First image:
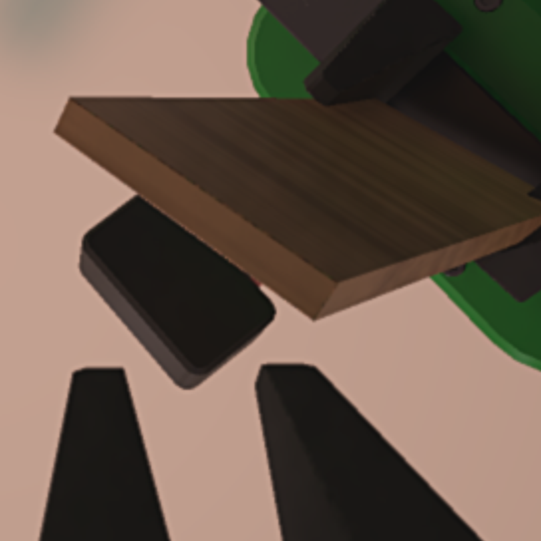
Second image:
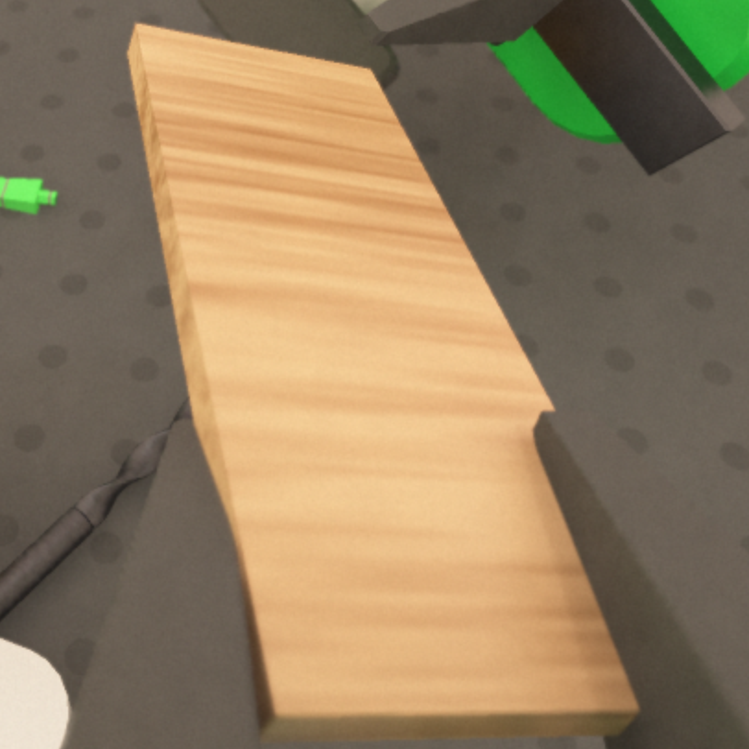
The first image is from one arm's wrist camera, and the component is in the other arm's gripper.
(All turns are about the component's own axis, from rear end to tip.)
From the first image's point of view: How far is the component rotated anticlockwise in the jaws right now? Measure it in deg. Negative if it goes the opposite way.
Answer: 16
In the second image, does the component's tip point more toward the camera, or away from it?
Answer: Away
